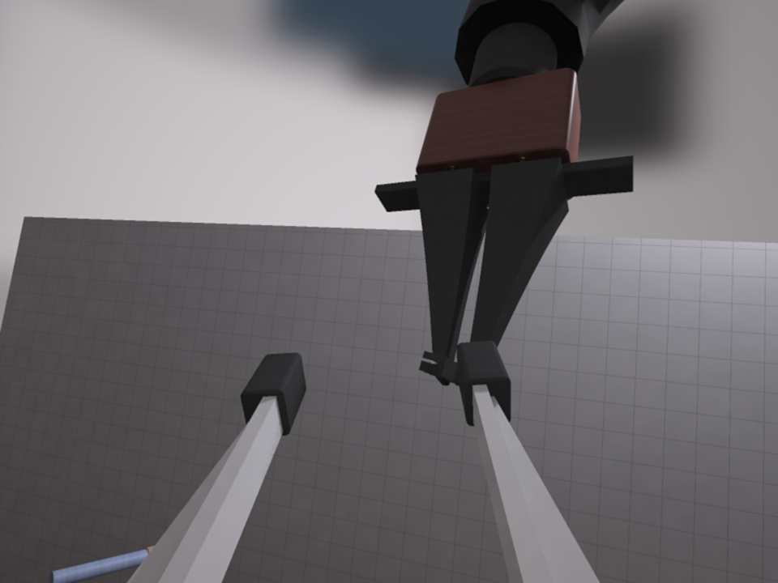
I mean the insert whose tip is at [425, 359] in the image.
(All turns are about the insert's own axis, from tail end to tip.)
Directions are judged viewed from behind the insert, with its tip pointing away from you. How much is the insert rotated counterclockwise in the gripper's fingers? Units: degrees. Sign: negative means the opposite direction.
10

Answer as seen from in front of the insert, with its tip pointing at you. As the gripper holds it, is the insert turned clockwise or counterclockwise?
clockwise
